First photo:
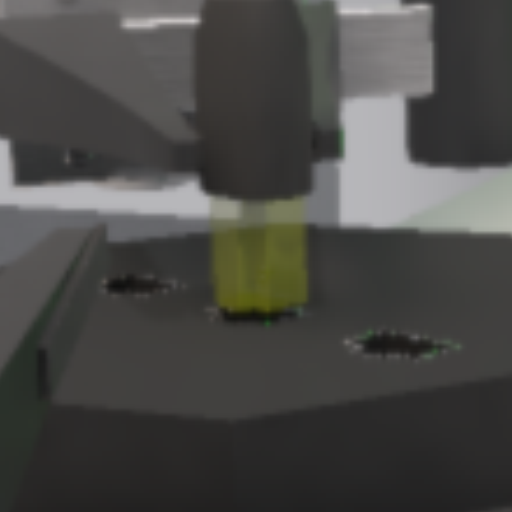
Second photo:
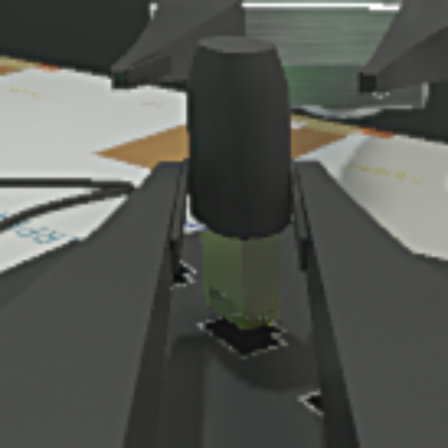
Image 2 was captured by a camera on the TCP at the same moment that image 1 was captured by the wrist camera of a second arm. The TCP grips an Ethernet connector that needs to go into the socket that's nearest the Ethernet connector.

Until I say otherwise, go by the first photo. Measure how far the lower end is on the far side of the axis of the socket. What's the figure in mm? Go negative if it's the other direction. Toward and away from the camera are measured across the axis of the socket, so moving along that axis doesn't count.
-3

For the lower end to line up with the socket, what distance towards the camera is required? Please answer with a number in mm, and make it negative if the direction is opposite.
-3
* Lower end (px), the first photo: (259, 301)
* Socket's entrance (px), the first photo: (257, 312)
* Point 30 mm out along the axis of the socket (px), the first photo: (247, 94)
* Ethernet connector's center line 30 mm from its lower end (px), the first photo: (252, 80)
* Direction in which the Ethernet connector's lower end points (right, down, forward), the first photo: [0.02, 0.99, 0.14]
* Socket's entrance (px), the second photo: (241, 334)
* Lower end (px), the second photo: (241, 312)
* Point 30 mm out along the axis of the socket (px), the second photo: (239, 142)
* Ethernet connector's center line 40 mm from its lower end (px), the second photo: (236, 53)
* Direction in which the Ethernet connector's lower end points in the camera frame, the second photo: [0.02, 0.97, 0.26]
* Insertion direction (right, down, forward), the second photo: [0.00, 0.97, 0.25]
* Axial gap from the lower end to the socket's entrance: 2 mm
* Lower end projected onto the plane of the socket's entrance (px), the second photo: (241, 325)
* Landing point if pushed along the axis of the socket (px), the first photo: (260, 317)
